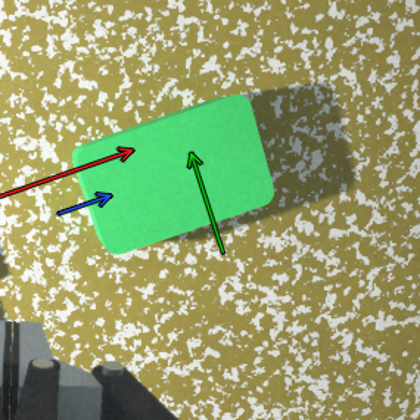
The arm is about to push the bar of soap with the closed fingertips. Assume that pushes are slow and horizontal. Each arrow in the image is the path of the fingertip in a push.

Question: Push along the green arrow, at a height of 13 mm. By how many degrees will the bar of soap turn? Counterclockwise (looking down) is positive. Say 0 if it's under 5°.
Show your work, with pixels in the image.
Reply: The push goes from (223, 252) to (191, 153).
In the image, it goes mostly up.
The center of mass is at (169, 174).
The push's line passes right of the center of mass.
Pushing up, right of the center of mass, turns it counterclockwise.
Answer: 29
